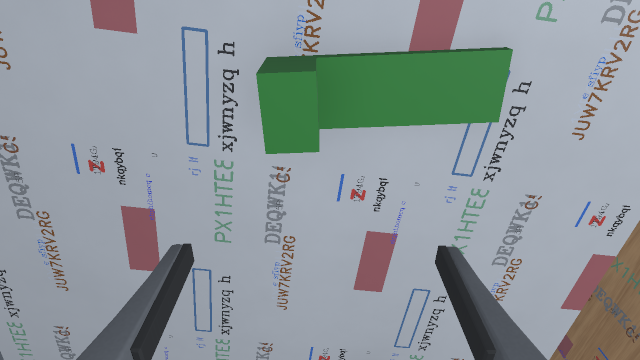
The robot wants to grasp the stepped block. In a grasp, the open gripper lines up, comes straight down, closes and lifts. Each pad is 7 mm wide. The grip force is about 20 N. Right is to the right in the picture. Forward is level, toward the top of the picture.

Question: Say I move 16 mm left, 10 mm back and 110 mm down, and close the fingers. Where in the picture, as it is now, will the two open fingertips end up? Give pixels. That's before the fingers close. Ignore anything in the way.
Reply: (226, 138) and (350, 140)

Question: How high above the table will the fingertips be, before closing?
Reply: 52 mm

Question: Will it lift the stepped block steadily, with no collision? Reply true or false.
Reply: false
